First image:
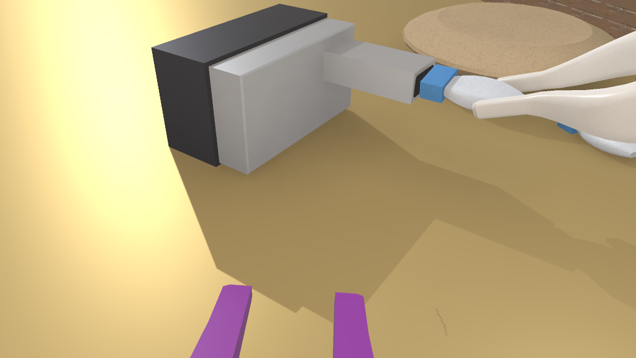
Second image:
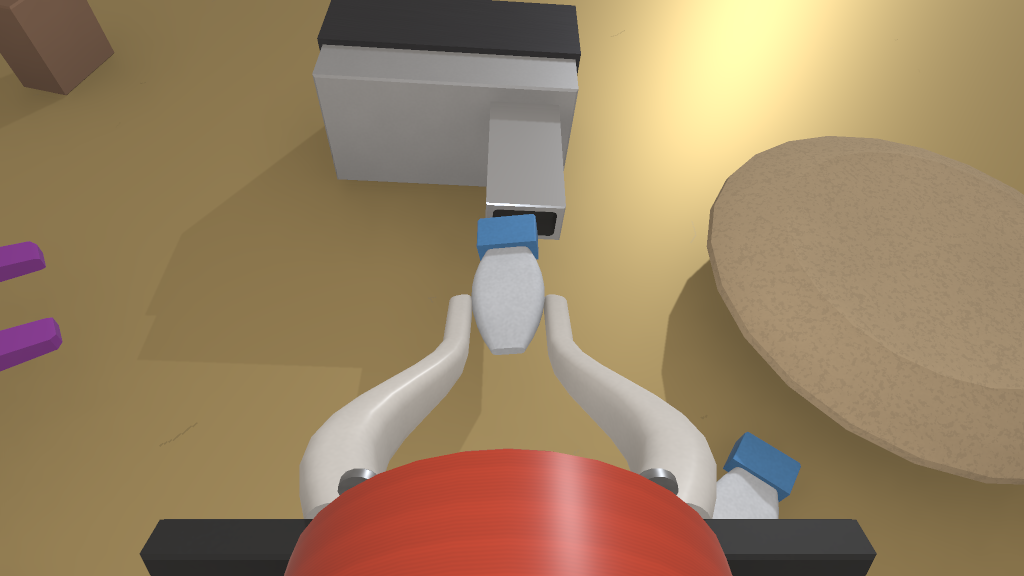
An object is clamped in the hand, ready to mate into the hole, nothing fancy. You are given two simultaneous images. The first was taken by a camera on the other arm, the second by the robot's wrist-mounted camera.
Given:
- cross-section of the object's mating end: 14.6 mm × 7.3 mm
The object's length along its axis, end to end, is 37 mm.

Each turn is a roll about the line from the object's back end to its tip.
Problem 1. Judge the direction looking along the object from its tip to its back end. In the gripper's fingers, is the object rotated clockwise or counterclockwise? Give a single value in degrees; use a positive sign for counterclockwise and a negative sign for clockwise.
-7.5
